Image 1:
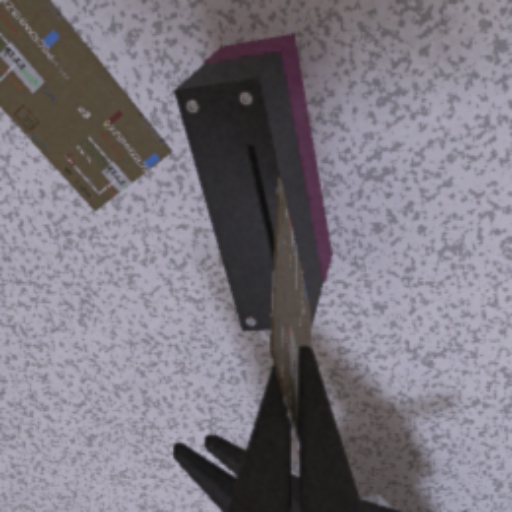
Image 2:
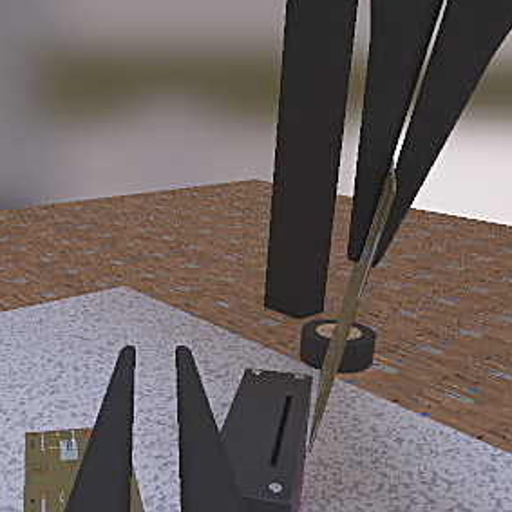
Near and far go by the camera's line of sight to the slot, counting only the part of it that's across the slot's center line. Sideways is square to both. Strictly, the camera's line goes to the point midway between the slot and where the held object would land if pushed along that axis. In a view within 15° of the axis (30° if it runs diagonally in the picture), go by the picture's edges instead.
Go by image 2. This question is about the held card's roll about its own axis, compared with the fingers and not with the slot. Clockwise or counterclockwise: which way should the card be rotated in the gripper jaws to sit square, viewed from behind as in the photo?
Clockwise
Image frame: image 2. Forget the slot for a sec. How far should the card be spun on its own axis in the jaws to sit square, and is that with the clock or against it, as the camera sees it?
11 degrees with the clock
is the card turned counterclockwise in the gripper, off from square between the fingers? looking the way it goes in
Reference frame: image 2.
yes
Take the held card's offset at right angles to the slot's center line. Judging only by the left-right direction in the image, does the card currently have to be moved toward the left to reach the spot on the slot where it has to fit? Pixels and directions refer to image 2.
Yes
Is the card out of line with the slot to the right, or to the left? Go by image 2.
right
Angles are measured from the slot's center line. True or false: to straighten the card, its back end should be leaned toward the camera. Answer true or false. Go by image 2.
false
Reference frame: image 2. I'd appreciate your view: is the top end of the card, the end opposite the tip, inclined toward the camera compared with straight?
Yes
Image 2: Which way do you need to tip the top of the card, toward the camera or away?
away
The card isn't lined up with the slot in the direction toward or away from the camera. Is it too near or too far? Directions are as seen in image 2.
Too near
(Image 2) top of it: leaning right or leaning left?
right
